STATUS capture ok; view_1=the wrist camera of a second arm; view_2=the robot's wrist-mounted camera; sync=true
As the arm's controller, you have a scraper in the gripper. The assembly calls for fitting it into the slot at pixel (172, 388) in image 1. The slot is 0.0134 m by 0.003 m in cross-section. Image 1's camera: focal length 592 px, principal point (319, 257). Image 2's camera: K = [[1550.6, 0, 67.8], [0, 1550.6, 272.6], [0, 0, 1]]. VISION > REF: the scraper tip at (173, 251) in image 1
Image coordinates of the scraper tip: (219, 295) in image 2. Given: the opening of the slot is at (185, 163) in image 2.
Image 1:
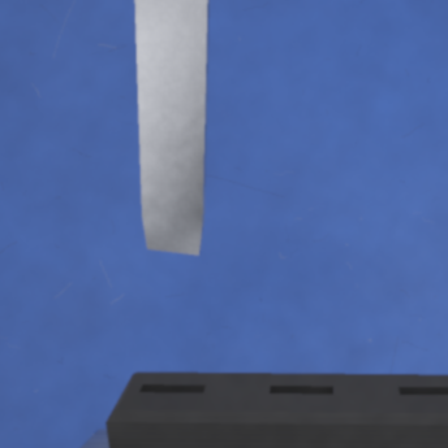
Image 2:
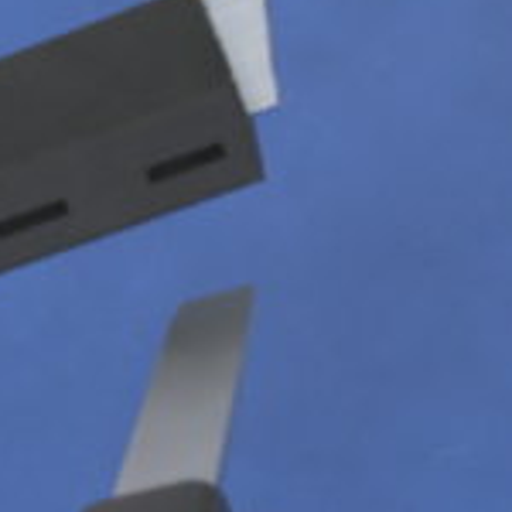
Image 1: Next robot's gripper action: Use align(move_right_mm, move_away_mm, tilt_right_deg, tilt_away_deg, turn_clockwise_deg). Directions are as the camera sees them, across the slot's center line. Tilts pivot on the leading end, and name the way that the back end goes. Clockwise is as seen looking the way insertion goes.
align(-2.6, -10.9, -4, 9, -2)
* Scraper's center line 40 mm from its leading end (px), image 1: (172, 56)
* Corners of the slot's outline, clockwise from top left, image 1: (142, 384), (205, 385), (203, 392), (138, 392)
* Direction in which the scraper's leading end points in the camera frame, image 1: [-0.11, 0.87, 0.47]
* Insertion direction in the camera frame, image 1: [-0.01, 0.94, 0.35]
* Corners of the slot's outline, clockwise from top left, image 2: (142, 169), (221, 140), (227, 157), (149, 185)
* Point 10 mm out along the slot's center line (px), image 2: (186, 187)
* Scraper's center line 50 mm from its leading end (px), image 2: (178, 447)
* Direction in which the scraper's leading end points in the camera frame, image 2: [0.19, -0.35, 0.92]
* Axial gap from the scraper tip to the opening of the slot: 26.7 mm
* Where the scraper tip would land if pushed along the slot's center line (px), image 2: (210, 221)
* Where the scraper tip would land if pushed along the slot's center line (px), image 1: (182, 361)

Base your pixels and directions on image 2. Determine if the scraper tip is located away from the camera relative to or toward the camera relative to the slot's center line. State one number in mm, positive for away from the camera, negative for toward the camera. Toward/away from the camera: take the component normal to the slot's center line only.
10.8
